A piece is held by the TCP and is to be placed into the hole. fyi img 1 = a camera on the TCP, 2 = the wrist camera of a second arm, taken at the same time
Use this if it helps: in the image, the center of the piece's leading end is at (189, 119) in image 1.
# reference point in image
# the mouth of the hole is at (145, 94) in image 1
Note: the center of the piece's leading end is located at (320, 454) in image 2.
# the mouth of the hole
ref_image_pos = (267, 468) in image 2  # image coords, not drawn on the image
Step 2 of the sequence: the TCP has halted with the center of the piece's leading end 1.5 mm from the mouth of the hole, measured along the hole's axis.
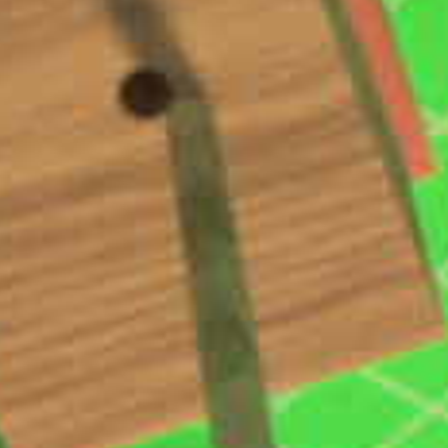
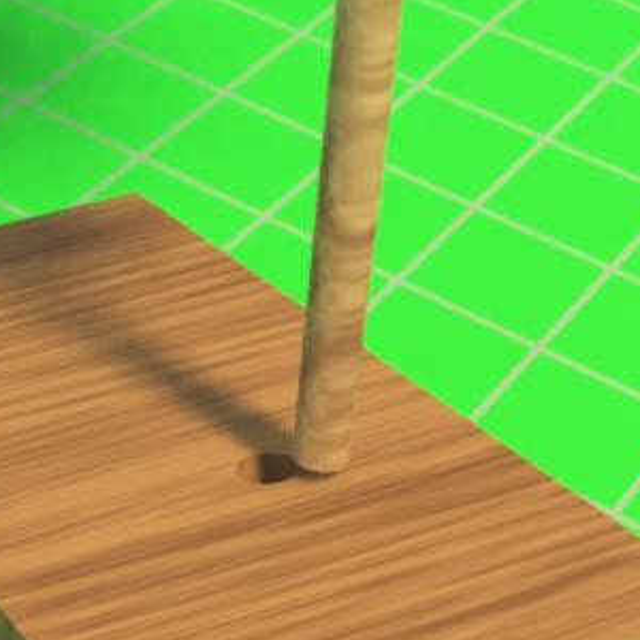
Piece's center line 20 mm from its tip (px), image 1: (216, 283)
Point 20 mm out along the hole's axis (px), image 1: (139, 215)
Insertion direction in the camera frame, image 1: [-0.01, -0.31, 0.95]
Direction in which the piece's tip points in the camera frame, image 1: [-0.10, -0.45, 0.89]
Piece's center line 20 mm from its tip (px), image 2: (347, 203)
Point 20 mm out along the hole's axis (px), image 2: (255, 202)
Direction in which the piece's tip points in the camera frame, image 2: [-0.03, 0.82, 0.57]
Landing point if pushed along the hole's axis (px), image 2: (321, 473)
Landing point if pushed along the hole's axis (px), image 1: (189, 111)
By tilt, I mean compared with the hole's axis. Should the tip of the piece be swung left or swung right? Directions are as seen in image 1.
It should be swung right.
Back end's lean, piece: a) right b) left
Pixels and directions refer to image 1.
a
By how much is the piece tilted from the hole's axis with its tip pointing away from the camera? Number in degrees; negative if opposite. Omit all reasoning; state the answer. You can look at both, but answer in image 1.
-9
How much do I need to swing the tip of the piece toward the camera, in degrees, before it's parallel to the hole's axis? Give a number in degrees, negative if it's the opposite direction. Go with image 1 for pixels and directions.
-9
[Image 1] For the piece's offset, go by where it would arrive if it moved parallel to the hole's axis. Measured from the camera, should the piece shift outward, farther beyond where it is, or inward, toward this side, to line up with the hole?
Inward
